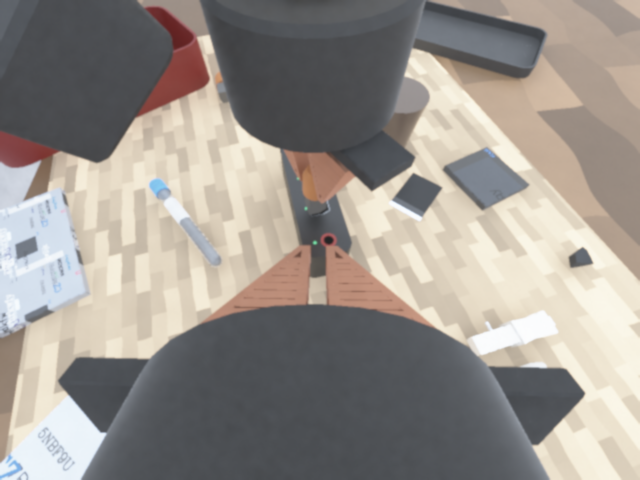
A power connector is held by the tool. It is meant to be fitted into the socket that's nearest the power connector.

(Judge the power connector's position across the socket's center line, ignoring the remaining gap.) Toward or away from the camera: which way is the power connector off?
Toward the camera

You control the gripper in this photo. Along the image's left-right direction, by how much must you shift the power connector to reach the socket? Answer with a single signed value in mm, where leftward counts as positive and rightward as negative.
-3 mm

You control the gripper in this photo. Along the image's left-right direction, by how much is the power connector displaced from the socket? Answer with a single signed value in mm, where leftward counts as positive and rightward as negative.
+3 mm
